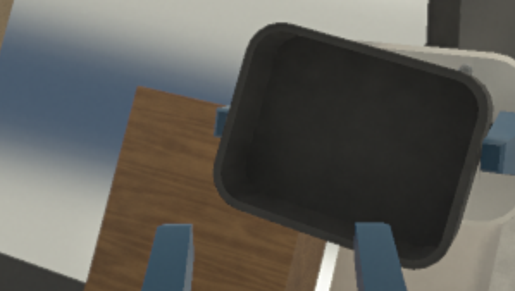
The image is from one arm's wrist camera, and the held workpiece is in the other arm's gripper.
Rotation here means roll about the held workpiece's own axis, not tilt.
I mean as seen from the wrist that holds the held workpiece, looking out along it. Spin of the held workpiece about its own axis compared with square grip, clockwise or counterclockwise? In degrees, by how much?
10 deg counterclockwise
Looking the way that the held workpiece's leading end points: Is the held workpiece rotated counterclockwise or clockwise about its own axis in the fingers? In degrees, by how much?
10 deg counterclockwise
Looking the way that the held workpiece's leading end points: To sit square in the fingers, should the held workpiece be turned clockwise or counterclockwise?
clockwise
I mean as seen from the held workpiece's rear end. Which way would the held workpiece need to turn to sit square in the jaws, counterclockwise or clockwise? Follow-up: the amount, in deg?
10 deg clockwise
